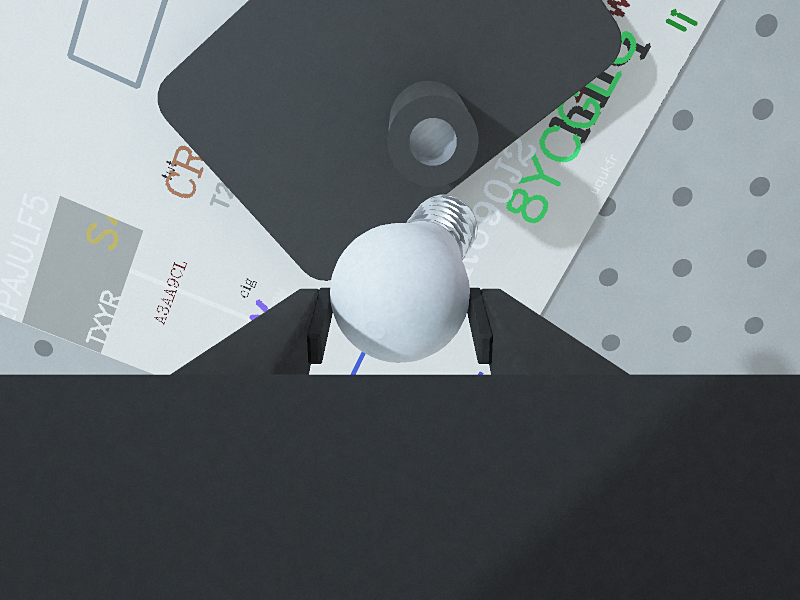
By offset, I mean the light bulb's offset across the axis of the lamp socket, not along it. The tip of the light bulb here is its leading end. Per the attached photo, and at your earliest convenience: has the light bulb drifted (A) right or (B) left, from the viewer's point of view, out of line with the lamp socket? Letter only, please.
B

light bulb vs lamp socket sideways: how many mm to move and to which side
1 mm, right

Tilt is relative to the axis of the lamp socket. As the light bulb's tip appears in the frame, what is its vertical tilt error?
Tip tilted up

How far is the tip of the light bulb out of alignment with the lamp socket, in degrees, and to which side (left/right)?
20 degrees, right

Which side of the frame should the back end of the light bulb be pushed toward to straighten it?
Right

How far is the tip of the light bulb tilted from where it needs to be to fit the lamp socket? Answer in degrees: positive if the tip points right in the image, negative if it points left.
+20°
